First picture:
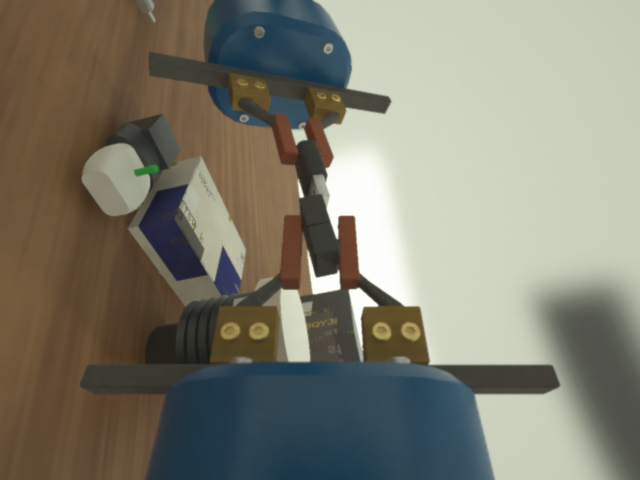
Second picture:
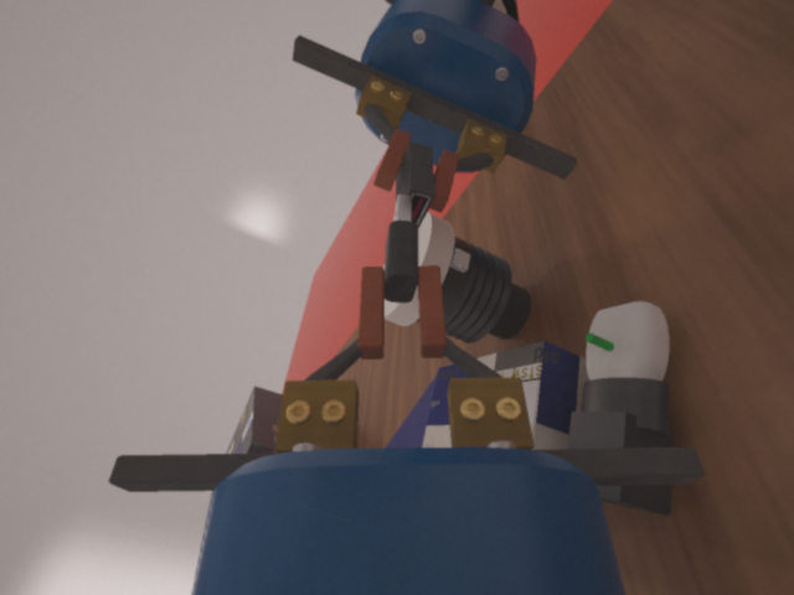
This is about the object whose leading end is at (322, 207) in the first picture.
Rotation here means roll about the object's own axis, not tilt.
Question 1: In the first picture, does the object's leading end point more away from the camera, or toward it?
Toward
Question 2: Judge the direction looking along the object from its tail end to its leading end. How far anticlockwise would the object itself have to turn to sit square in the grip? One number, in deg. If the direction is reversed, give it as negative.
8
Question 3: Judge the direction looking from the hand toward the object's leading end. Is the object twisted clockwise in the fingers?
Yes
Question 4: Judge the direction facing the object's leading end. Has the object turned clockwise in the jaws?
No
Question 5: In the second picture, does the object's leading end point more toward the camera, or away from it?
Away
